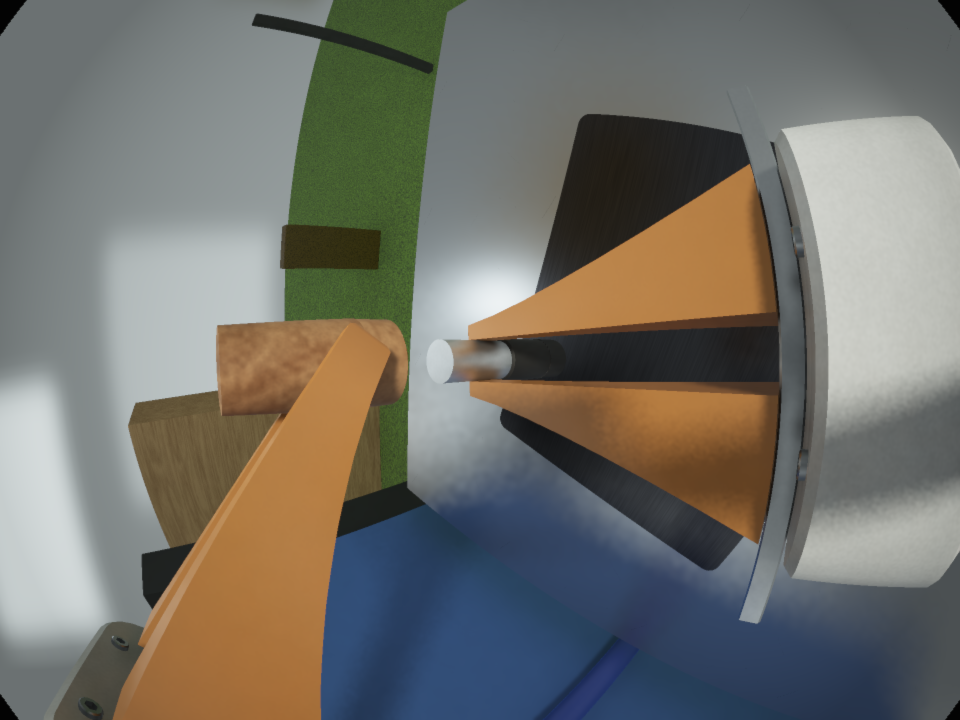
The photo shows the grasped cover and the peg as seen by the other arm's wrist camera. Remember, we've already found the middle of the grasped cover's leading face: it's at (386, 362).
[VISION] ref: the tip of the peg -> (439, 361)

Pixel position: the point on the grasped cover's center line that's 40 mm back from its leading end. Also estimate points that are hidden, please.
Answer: (237, 369)

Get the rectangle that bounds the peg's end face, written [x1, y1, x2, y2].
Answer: [426, 339, 453, 383]

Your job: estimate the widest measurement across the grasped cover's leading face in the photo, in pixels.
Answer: 85 px

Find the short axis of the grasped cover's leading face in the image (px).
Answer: 41 px

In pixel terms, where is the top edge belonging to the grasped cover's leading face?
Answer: (385, 320)

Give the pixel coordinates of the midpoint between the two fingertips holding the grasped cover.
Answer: (347, 356)

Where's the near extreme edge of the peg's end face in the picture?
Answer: (453, 361)

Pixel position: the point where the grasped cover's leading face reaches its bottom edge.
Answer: (388, 404)

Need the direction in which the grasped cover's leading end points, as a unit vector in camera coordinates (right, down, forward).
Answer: [0.72, -0.05, 0.69]

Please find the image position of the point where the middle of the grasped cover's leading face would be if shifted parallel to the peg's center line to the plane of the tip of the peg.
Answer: (443, 360)

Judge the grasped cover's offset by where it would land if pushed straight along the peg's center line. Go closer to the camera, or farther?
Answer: Farther.

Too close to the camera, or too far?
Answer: Too close.

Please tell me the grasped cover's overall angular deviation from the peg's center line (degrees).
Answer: 1.1 degrees
